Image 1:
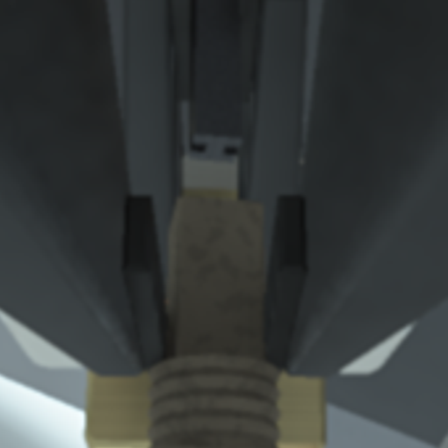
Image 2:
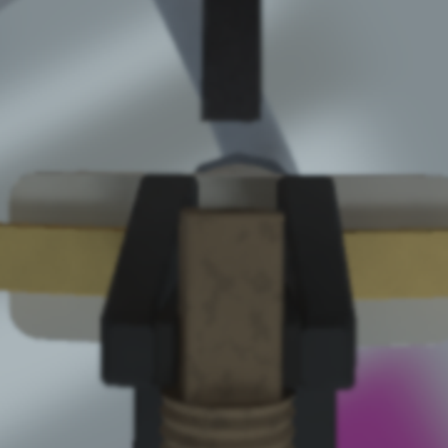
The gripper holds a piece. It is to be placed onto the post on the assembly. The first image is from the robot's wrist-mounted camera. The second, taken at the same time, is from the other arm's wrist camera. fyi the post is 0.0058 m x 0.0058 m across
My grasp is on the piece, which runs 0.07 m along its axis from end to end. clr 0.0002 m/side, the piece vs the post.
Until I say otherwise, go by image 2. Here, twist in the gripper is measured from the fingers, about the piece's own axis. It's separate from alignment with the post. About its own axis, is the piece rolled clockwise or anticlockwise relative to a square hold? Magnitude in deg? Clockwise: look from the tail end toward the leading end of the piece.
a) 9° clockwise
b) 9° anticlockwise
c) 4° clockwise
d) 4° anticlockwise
a
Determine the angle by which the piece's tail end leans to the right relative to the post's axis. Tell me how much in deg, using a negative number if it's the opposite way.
0
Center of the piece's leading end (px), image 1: [214, 217]
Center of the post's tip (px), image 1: [214, 149]
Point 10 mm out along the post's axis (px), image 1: [214, 219]
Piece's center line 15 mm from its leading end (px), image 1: [214, 333]
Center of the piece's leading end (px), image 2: [229, 209]
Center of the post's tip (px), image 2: [230, 120]
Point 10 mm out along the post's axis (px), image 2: [229, 213]
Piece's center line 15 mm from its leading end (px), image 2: [228, 346]
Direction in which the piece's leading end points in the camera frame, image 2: [0.01, -0.99, 0.13]
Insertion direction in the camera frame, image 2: [0.01, -0.99, 0.13]
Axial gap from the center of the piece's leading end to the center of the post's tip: 10 mm
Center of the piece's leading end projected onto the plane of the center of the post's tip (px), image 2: [230, 120]
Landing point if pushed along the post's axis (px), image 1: [214, 149]
